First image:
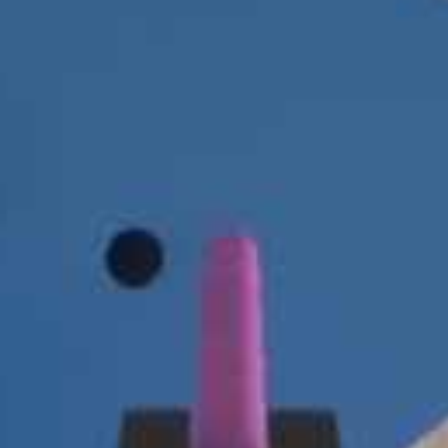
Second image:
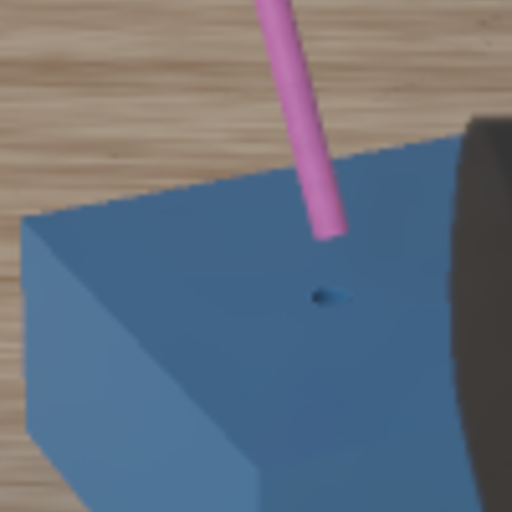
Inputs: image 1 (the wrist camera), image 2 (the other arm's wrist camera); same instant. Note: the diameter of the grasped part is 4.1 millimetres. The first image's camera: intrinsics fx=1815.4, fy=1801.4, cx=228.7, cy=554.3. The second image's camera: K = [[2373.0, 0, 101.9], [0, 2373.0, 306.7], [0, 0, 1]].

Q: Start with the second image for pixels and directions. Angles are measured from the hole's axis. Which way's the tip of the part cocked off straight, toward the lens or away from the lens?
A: Toward
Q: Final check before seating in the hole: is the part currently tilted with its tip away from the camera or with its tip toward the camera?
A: It is tilted with its tip 15° toward the camera.
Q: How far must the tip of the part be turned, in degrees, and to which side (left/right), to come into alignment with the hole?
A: 16 degrees, left
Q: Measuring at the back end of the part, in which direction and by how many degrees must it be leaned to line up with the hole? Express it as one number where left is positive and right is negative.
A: -16°
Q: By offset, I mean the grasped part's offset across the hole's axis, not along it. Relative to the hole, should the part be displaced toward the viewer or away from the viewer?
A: Away from the viewer
